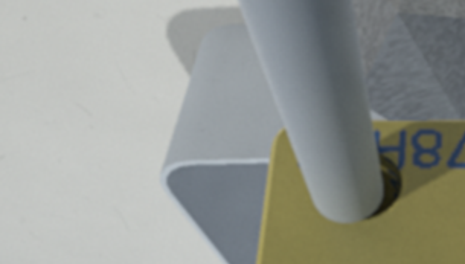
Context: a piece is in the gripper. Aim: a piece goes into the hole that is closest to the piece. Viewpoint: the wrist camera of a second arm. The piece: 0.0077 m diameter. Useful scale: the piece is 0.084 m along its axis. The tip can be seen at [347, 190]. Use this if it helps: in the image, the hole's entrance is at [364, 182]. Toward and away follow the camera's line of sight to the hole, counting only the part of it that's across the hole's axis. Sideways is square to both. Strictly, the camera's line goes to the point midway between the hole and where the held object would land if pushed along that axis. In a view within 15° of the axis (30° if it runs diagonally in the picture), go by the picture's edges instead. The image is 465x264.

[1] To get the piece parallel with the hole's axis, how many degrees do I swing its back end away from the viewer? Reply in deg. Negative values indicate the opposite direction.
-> 5

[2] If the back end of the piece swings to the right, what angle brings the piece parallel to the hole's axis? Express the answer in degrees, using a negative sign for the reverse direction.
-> -3

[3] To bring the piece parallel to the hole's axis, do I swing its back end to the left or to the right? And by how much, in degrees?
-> left, 3°

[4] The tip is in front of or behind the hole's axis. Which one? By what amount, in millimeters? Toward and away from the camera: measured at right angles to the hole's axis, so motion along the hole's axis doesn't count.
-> in front, 1 mm

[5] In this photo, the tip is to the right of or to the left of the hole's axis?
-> left
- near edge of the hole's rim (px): [375, 214]
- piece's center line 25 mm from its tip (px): [311, 54]
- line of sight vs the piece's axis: 26°

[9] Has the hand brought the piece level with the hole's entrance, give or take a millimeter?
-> yes
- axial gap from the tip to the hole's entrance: 1 mm
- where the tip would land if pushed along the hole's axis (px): [348, 192]
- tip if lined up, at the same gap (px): [363, 180]
